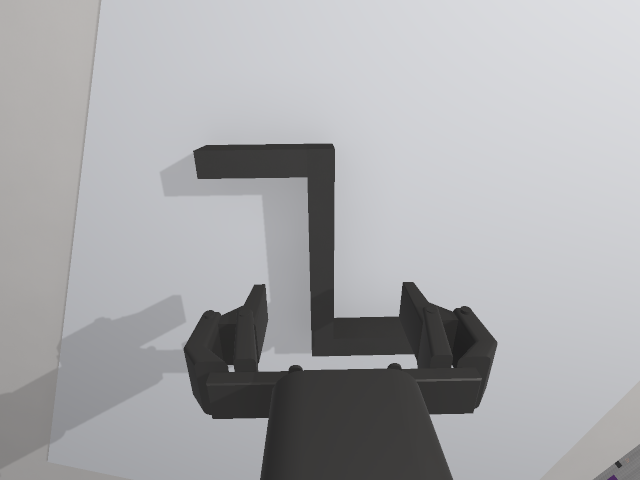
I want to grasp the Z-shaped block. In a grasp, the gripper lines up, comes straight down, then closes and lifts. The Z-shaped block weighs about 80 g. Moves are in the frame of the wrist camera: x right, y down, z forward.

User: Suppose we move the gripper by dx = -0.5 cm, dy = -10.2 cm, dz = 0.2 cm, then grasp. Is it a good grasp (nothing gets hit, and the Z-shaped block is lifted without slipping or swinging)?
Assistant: No

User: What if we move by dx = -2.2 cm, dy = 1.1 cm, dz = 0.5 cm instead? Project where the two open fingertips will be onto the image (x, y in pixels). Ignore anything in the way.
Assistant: (227, 320) and (357, 318)

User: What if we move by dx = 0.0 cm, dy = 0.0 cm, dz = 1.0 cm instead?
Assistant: (269, 299) and (396, 297)

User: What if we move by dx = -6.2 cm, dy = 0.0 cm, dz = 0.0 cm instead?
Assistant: (149, 302) and (284, 300)

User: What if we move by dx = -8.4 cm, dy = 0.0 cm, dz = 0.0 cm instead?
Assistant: (108, 302) and (243, 300)
